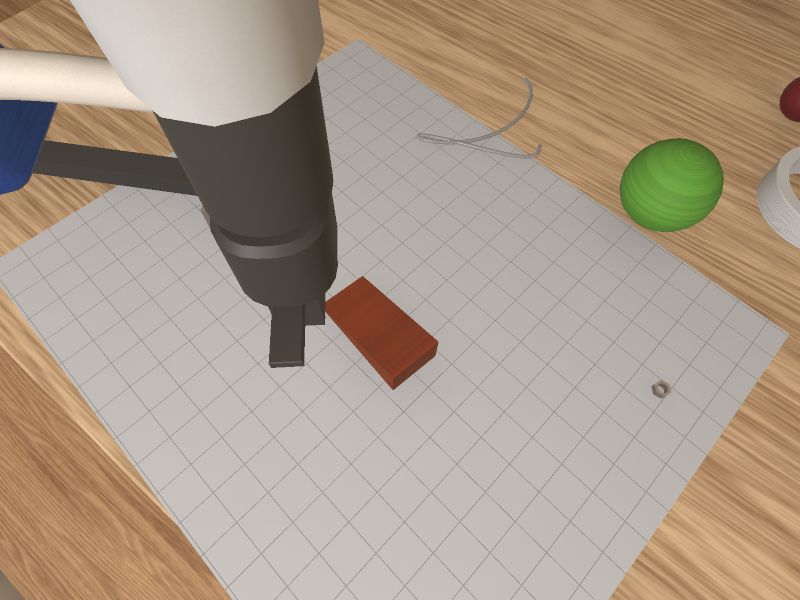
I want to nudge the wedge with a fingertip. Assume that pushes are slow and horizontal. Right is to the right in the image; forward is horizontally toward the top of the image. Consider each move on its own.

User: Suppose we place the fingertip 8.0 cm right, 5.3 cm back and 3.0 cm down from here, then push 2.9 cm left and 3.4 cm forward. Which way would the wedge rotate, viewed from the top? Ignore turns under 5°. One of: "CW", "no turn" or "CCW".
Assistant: CW

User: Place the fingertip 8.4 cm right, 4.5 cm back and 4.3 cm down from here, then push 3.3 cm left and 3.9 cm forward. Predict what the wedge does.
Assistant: It slides along with almost no turn.

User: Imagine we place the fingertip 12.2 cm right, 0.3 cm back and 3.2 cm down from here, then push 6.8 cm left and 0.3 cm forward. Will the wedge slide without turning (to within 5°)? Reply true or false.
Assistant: false

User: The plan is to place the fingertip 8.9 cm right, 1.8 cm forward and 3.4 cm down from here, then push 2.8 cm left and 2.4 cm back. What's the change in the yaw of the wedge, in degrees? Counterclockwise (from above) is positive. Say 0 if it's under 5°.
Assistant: -25

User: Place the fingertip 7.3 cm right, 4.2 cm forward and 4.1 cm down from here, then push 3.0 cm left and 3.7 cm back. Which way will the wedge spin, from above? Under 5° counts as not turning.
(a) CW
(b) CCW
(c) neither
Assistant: b

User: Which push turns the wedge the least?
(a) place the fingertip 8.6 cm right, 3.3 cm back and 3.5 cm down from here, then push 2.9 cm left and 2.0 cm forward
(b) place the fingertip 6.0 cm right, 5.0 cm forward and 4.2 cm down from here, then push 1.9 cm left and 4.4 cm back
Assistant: (a)

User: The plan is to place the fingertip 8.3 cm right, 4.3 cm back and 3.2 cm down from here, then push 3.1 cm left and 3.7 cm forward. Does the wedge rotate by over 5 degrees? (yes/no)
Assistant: no

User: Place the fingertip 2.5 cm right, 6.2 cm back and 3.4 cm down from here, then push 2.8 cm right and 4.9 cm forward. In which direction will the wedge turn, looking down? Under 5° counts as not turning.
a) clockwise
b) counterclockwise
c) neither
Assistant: b

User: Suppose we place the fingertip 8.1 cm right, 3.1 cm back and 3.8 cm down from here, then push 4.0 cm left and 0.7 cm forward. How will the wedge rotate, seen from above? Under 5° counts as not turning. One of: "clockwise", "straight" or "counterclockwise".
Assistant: clockwise

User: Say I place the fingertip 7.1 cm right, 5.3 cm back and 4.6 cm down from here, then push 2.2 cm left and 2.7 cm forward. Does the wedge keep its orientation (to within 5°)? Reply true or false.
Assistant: false
